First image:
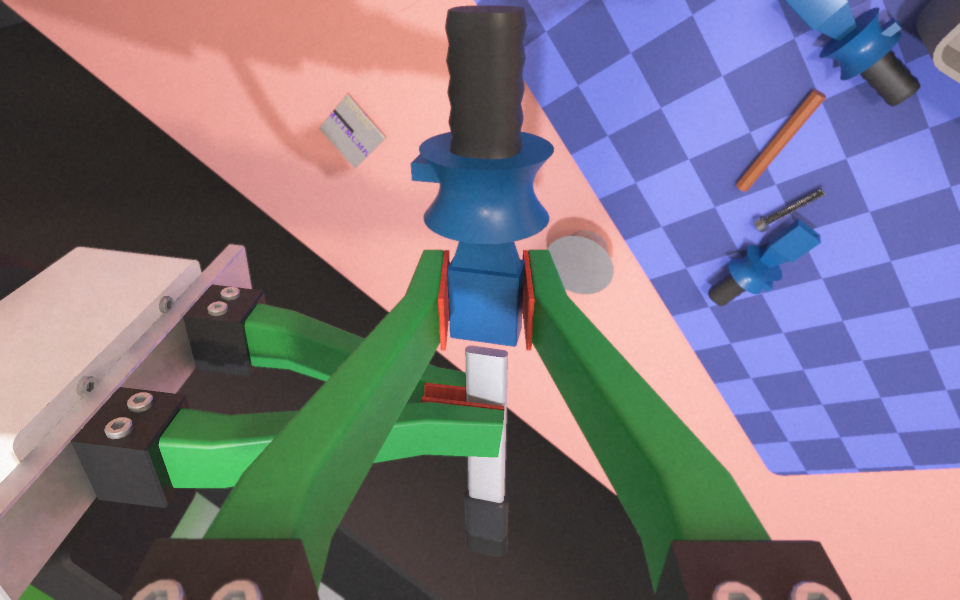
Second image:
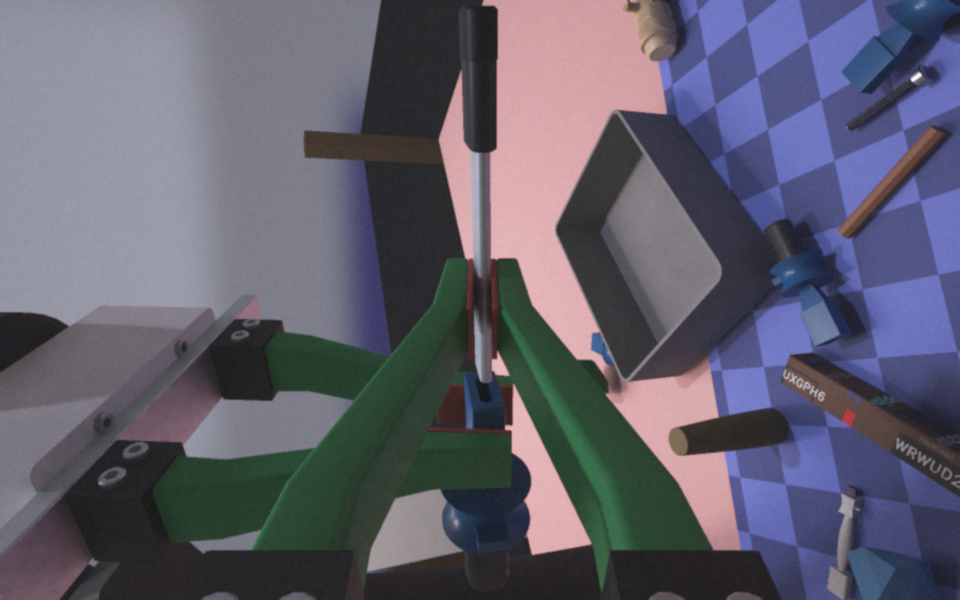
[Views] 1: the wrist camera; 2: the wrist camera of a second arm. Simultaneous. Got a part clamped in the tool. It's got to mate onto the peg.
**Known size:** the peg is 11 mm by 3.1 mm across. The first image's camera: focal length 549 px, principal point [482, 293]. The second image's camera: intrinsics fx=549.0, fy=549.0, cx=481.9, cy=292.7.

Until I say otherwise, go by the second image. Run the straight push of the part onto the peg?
Yes. It's lined up and straight, so push it straight on.
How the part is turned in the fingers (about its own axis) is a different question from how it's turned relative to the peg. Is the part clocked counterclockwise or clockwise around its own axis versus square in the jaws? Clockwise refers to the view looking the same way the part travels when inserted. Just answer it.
clockwise
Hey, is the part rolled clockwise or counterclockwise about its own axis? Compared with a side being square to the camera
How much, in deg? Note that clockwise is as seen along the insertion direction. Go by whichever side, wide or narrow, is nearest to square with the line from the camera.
clockwise, 8°
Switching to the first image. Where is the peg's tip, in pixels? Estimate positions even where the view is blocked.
[486, 351]
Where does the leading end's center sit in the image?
[486, 332]
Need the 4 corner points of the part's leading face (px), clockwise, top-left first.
[458, 318], [522, 327], [516, 348], [449, 338]
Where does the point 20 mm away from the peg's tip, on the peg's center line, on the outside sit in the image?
[486, 283]
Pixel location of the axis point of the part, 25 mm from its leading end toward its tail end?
[486, 241]
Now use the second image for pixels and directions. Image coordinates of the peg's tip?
[483, 370]
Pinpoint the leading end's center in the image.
[483, 389]
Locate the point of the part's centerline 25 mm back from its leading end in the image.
[485, 462]
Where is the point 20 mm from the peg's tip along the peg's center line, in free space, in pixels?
[484, 432]
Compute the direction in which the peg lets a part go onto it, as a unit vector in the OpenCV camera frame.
[-0.01, -0.90, -0.44]
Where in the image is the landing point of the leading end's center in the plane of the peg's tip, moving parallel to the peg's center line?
[483, 370]
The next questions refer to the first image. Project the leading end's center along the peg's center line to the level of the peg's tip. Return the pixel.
[486, 351]
